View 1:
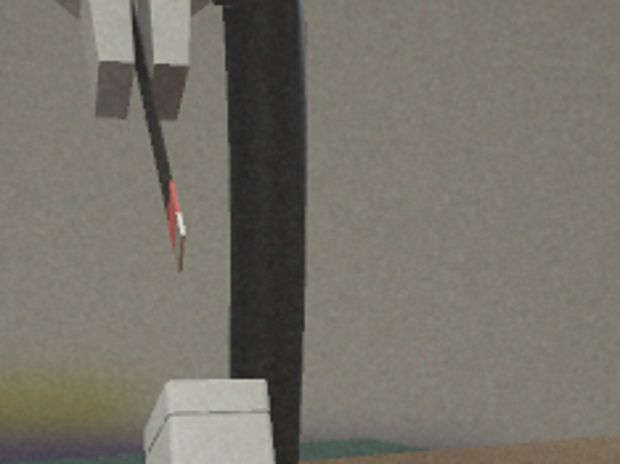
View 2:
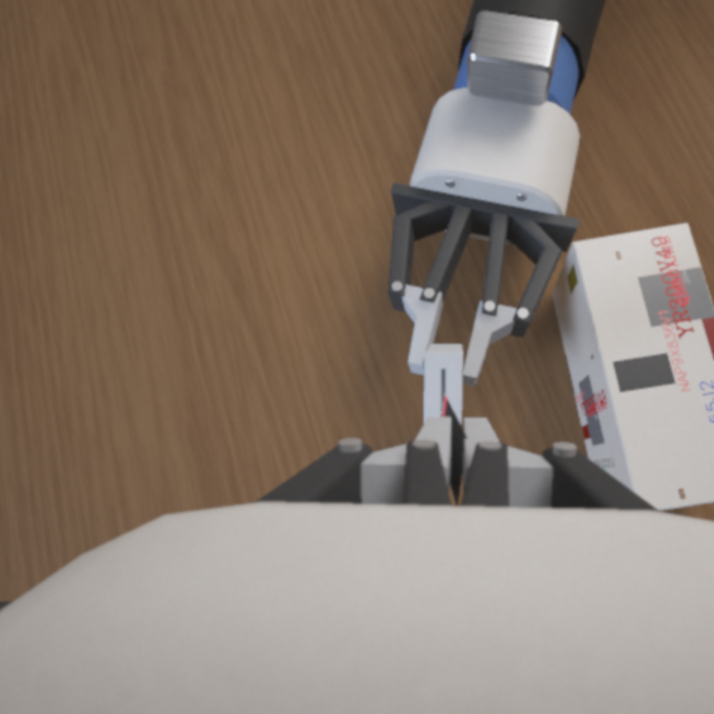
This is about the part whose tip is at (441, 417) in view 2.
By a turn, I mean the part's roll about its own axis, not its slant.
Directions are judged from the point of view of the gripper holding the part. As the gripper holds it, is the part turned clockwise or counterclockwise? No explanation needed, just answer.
Clockwise
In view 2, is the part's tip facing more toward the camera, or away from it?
Away
